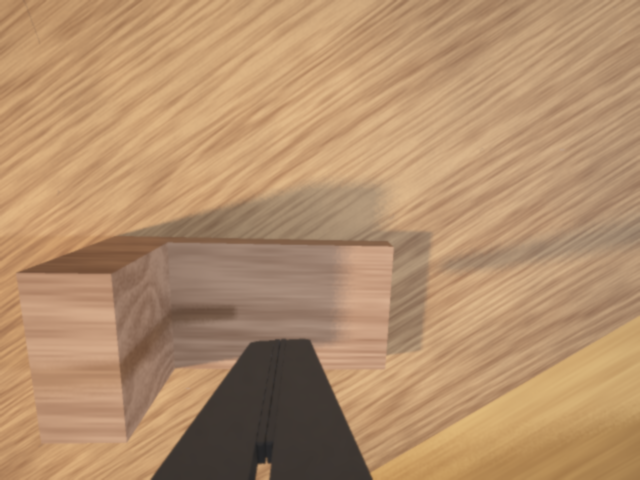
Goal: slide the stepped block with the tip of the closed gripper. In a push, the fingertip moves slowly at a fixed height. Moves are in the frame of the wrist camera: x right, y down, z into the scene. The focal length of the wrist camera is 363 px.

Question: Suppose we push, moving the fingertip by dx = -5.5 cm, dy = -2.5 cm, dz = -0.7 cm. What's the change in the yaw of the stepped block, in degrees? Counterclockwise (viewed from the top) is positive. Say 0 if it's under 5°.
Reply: 16

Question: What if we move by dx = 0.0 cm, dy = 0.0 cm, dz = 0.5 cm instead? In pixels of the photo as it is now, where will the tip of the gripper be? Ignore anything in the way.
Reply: (282, 341)

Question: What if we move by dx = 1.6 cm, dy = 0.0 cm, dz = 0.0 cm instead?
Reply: (335, 345)

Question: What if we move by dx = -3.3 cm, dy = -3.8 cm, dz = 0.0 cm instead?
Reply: (171, 218)

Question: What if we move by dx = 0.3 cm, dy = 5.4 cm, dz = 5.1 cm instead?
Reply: (300, 435)

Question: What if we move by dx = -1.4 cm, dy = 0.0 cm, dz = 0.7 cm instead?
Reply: (240, 338)
